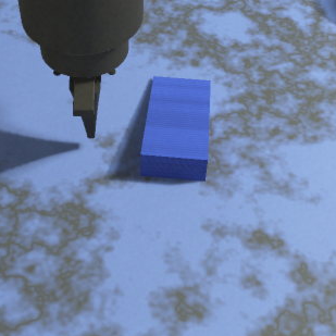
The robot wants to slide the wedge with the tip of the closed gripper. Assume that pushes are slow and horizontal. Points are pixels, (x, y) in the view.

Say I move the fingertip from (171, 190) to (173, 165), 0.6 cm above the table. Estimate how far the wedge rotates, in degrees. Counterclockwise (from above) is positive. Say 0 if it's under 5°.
0
